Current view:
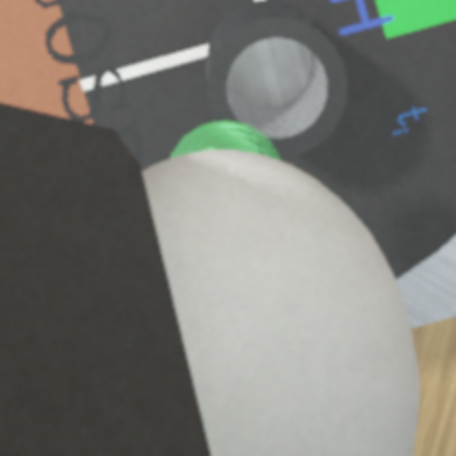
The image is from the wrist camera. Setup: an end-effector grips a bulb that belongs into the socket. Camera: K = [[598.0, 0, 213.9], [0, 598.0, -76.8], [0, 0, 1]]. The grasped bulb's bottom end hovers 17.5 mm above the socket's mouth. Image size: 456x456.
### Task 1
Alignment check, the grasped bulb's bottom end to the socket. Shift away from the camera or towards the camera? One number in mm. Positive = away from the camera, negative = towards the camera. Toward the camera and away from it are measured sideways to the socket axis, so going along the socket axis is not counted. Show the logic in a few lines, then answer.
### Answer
Leading end at [225, 176], socket at [277, 88]
Gap along the axis ≈ 17.5 mm
Pushed straight in, it lands at [222, 124]
Its miss has a component of 24.8 px away from the camera
Scale that way ≈ 6.71 px/mm
Offset = 24.8 / 6.71 = 3.7 mm
Final answer: -3.7
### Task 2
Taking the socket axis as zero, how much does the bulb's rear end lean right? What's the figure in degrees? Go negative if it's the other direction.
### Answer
-1
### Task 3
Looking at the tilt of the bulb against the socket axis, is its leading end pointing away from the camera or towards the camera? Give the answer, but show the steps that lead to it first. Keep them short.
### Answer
If it were straight, the bulb would be seen about 24° from end-on
It's seen about 21° from end-on
Its rear end leans 24 - 21 = 3° towards the camera, so its leading end points away from the camera
Final answer: Away
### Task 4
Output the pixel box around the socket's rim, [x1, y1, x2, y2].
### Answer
[227, 38, 326, 137]
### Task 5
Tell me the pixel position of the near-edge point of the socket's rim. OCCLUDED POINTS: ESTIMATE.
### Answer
[267, 39]
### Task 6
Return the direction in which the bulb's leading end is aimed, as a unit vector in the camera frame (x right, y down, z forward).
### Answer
[0.02, 0.03, 1.00]
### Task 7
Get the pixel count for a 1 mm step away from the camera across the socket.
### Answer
6.7
